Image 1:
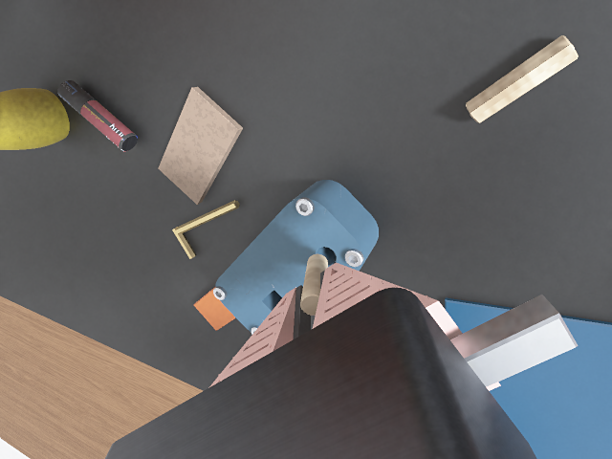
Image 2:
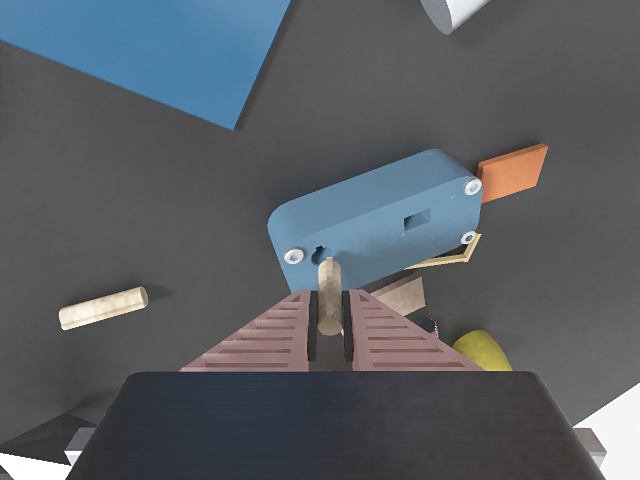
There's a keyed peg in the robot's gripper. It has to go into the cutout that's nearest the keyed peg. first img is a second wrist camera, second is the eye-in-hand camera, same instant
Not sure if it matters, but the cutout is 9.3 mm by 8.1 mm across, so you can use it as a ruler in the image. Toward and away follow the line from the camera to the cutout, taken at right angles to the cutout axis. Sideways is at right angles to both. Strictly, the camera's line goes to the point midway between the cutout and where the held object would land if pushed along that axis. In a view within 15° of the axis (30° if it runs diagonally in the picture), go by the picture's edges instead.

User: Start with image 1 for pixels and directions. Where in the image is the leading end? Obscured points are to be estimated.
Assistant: (317, 262)

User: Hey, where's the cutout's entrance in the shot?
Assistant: (325, 256)

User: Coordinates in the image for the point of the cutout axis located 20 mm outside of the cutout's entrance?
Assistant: (303, 284)

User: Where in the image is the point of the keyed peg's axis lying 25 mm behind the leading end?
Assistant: (313, 298)

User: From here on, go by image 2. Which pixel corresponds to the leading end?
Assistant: (329, 267)

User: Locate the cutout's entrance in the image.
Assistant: (322, 257)

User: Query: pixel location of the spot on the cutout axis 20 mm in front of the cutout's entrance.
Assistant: (342, 296)

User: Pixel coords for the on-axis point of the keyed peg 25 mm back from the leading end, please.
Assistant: (330, 317)

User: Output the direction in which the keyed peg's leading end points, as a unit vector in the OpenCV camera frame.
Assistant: [0.01, -0.54, 0.84]

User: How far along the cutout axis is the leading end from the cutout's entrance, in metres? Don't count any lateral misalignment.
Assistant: 0.0054 m

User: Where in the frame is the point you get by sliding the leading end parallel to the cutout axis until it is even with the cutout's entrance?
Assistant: (324, 257)

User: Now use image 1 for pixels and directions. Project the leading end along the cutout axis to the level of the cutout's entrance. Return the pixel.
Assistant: (323, 255)

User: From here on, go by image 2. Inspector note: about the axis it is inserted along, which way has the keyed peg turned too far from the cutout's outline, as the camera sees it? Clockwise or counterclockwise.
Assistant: clockwise

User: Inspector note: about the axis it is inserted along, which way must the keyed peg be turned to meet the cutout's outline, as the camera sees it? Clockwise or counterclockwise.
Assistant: counterclockwise

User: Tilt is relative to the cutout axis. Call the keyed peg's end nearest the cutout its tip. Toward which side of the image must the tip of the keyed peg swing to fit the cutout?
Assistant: Left

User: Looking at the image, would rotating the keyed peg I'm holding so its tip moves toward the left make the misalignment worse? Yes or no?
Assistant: No

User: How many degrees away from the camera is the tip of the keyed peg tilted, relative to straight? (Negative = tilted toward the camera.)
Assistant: 14°

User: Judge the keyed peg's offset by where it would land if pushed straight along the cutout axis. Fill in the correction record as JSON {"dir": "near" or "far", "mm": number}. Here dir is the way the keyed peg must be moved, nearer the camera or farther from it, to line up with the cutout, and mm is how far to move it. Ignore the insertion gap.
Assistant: {"dir": "near", "mm": 0.9}

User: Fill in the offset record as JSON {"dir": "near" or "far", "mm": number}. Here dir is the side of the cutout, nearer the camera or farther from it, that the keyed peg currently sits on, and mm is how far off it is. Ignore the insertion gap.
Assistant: {"dir": "far", "mm": 0.9}

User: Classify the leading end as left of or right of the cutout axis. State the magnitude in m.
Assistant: Right, 0.0005 m
